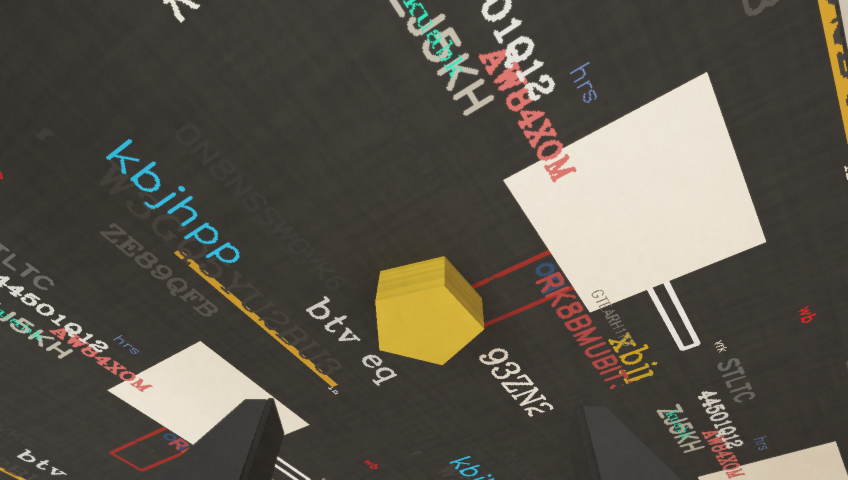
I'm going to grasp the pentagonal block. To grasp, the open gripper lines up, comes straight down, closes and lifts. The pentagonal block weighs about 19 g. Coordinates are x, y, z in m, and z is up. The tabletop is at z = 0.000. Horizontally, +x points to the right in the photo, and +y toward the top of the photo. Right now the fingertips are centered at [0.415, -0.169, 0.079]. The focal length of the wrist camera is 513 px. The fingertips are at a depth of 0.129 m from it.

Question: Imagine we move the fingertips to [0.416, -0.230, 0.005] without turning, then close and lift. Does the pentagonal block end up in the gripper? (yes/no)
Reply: no

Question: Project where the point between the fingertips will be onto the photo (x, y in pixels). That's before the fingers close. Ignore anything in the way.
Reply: [431, 354]

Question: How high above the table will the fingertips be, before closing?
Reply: 0.005 m

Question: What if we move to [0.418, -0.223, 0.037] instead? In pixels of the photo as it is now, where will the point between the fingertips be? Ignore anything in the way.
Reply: [436, 405]
